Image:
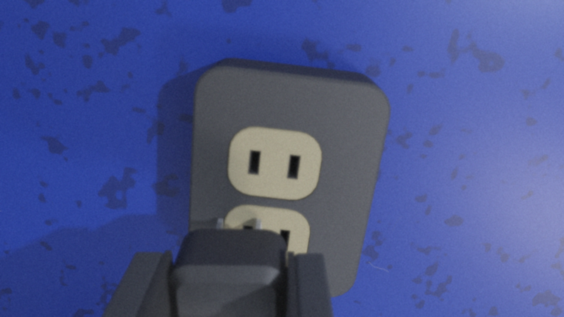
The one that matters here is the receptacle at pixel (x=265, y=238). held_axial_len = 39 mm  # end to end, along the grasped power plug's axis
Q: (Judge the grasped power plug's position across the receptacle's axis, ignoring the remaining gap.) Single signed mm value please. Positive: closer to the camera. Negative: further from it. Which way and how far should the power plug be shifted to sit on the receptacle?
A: -4.1
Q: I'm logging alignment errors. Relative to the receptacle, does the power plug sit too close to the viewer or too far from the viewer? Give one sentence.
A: It sits too close to the viewer.
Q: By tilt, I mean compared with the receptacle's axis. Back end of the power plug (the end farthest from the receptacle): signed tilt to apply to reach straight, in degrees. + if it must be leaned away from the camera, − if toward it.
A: -2°
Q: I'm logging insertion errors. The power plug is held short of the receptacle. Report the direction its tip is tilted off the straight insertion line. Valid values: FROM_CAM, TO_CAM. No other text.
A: TO_CAM
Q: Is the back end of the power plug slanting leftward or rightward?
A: It slants rightward.
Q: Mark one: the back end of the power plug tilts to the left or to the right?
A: right
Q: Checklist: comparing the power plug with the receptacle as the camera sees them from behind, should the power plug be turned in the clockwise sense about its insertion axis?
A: Yes
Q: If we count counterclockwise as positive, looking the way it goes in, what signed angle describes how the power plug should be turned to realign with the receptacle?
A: -6°
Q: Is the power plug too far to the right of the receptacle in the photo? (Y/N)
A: N
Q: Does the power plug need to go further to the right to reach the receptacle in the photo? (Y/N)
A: Y
